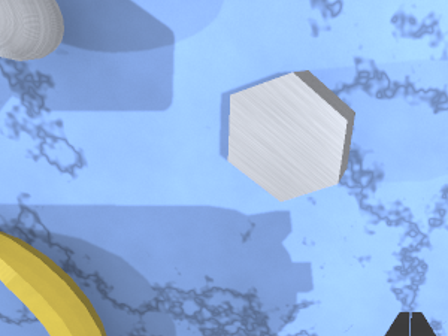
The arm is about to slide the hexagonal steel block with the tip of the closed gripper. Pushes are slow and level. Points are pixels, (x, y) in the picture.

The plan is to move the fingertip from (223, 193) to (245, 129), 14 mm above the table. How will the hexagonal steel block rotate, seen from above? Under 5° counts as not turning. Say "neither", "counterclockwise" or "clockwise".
clockwise
